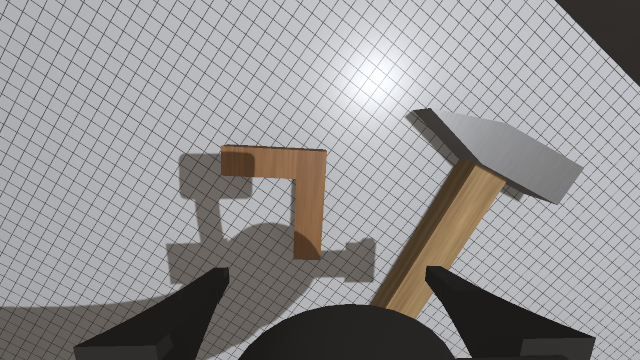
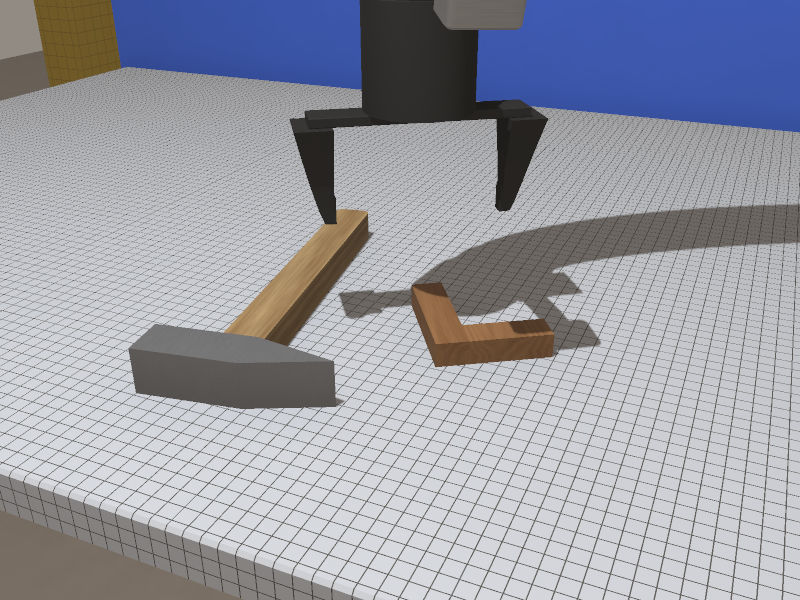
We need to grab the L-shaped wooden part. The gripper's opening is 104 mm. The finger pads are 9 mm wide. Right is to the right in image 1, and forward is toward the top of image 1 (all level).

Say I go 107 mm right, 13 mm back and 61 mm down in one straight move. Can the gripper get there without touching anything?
Yes.
